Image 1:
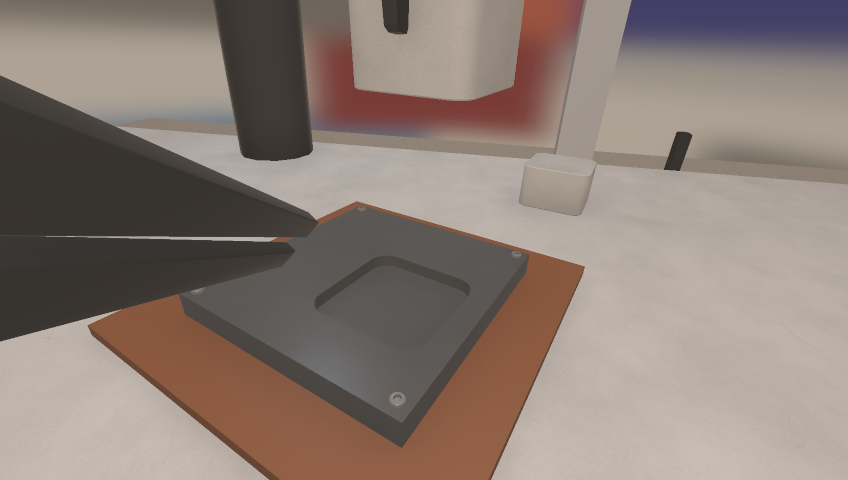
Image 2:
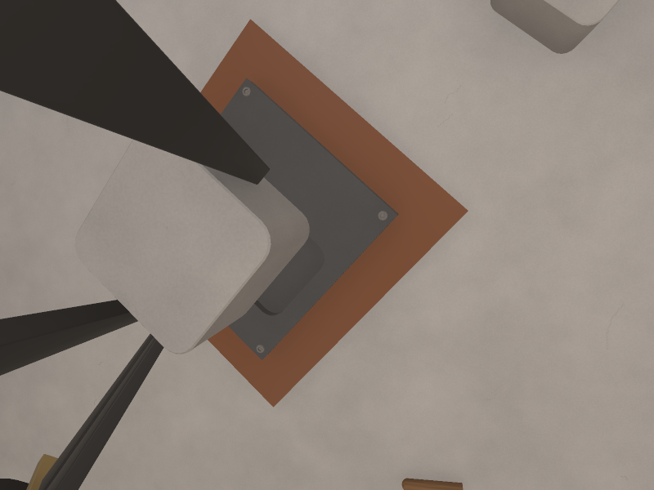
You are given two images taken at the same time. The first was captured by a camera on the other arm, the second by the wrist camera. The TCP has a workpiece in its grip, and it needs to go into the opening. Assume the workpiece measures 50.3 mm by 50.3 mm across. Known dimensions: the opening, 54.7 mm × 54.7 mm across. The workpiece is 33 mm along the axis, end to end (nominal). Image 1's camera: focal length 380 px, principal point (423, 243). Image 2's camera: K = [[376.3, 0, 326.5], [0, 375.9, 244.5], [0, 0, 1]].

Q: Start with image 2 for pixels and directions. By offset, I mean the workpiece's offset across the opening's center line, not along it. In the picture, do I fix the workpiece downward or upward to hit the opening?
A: Fix it downward in the picture.
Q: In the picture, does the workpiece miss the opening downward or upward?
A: It misses upward in the picture.
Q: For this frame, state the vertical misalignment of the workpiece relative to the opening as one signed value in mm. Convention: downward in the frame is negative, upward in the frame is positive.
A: +16.9 mm
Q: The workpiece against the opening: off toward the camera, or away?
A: toward the camera
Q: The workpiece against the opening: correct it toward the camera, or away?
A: away
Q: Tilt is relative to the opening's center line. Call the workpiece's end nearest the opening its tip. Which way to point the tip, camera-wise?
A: Away from the camera.
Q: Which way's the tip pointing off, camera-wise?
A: Toward the camera.
